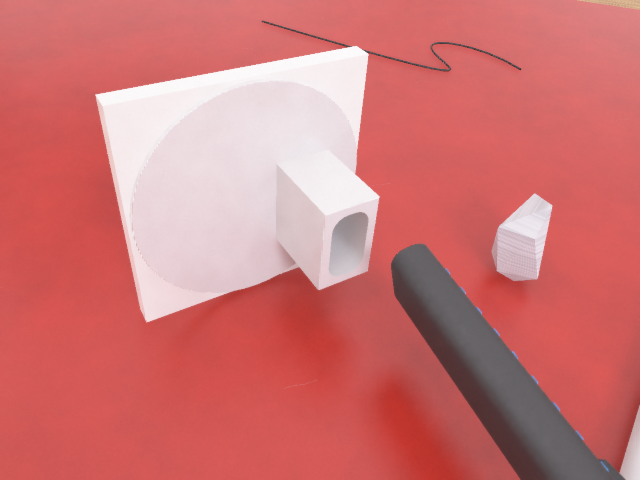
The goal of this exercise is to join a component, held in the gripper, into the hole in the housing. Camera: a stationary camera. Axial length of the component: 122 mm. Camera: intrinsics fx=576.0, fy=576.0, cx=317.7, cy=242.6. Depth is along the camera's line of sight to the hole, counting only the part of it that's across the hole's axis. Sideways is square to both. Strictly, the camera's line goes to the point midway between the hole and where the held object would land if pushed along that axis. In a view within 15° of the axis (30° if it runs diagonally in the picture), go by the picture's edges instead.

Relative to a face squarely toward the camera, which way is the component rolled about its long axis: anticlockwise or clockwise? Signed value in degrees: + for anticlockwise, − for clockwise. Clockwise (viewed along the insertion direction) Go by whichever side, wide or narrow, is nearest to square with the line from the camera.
-19
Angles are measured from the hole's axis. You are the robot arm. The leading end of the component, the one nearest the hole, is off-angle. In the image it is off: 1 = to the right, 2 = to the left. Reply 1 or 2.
1
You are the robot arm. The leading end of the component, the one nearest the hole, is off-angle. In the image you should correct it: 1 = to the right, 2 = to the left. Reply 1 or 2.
2
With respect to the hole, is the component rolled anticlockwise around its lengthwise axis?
Yes
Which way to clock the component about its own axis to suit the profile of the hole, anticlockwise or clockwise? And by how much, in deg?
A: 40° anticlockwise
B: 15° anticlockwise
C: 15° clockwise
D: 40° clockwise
C
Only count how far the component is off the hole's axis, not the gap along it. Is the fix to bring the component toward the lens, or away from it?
Toward the lens, 17 mm.
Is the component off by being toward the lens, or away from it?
Away from the lens, 17 mm.
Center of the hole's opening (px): (348, 245)
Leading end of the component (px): (409, 270)
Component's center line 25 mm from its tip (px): (437, 308)
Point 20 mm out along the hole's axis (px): (372, 271)
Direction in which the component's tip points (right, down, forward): [-0.39, -0.64, 0.66]
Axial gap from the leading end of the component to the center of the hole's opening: 23 mm
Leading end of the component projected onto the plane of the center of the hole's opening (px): (381, 242)
